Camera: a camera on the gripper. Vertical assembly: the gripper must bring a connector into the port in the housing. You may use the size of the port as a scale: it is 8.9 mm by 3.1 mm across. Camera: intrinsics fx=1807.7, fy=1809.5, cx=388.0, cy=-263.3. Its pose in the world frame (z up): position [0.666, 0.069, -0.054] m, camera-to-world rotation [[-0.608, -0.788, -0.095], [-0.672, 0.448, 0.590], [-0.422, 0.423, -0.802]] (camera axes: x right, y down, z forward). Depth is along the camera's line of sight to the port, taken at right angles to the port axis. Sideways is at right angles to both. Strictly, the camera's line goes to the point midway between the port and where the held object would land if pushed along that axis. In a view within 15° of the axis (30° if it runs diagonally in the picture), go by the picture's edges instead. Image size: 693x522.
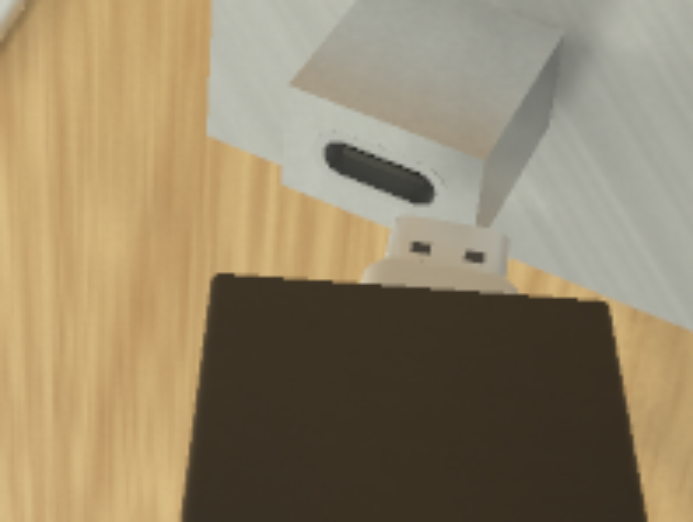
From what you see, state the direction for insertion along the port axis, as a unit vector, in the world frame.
[0.00, 0.00, -1.00]

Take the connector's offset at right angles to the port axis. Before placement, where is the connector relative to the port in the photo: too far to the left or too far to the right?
It's too far to the right.

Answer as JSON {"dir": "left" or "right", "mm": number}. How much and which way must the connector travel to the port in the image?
{"dir": "left", "mm": 7}

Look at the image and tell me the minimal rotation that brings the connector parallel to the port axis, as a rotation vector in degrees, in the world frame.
[-14, 10, 0]

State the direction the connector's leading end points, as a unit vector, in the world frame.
[0.17, 0.25, -0.95]

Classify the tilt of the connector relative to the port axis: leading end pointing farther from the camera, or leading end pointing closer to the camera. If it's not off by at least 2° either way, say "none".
farther

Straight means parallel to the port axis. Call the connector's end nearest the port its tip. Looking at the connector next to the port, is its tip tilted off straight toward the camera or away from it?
Its tip is tilted off away from the camera.

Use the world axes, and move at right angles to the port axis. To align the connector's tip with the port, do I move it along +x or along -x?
+x

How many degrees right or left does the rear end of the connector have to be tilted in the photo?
15° left.

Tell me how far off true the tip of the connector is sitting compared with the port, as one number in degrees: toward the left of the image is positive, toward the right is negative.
15°

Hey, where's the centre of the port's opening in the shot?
[378, 172]

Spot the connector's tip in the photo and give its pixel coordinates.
[450, 233]

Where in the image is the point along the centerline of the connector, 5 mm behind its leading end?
[443, 284]

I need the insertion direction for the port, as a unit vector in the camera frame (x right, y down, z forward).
[0.42, -0.42, 0.80]

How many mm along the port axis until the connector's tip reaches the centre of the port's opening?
3 mm

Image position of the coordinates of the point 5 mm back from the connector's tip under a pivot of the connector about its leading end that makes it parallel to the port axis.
[421, 281]

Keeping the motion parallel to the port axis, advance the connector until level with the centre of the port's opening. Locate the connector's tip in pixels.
[469, 203]

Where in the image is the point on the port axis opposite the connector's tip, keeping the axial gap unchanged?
[358, 201]
